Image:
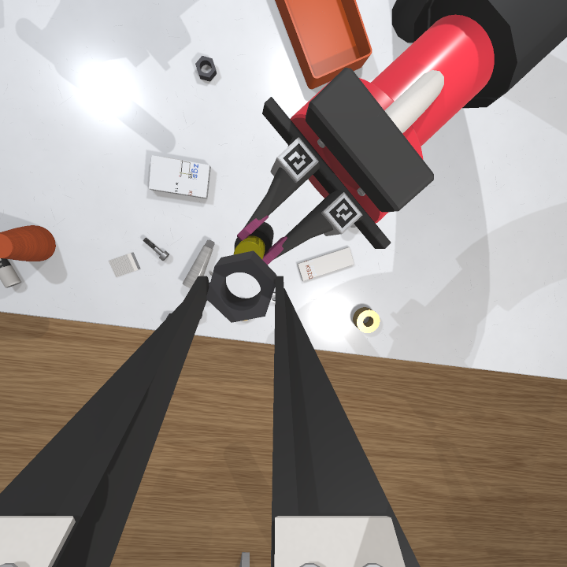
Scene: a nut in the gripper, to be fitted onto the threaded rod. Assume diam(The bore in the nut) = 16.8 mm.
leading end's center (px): [244, 280]
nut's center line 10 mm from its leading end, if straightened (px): [242, 286]
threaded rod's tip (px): [248, 255]
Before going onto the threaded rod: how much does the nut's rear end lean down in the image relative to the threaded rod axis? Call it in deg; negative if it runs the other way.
6
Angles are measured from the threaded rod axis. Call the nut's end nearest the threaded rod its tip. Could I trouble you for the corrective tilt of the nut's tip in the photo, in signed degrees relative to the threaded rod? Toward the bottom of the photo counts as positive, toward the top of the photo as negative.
+6°
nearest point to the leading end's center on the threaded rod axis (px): [242, 264]
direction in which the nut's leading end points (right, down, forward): [0.02, -0.34, 0.94]
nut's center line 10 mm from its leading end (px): [241, 288]
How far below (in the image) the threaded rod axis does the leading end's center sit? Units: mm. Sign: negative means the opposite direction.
7
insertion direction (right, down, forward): [0.00, -0.24, 0.97]
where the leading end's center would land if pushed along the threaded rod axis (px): [249, 269]
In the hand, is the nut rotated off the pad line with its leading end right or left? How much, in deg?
1° right
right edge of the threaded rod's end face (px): [261, 255]
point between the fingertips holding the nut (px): [242, 282]
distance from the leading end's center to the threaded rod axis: 7 mm
